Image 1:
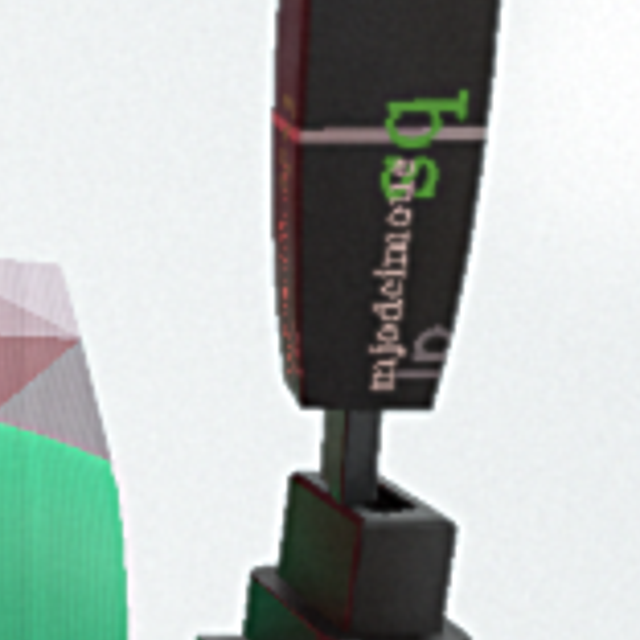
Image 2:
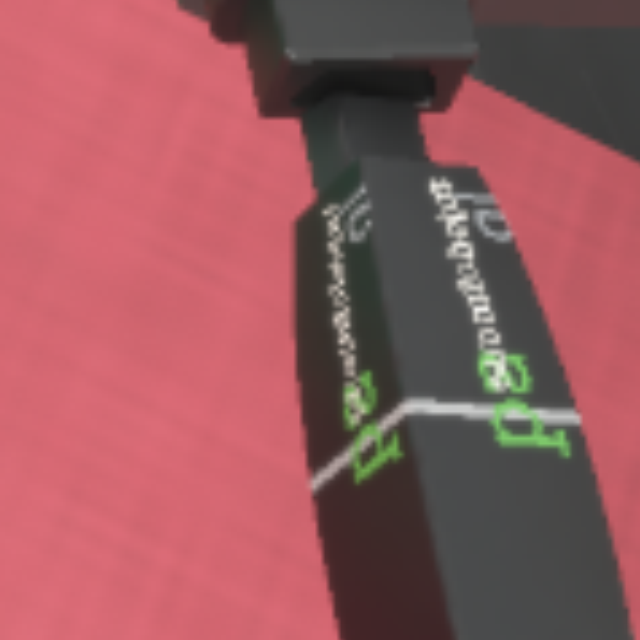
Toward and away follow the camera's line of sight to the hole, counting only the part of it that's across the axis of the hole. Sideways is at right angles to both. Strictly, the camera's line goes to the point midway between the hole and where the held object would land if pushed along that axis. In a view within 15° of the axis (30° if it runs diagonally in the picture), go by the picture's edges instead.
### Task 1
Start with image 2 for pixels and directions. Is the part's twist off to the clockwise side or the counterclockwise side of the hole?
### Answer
clockwise
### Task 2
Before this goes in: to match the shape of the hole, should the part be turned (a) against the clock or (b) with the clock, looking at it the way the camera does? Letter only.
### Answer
a
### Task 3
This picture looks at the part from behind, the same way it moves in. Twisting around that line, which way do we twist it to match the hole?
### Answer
Counterclockwise.
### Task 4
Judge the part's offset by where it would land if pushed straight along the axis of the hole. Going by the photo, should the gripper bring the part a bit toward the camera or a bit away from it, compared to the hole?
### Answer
A bit toward the camera, 1.3 mm.
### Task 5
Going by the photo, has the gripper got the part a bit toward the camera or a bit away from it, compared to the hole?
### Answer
A bit away from the camera, 1.3 mm.
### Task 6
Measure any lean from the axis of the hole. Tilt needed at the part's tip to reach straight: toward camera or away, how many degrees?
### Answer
Away, 4°
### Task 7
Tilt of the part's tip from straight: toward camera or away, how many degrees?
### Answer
Toward, 4°
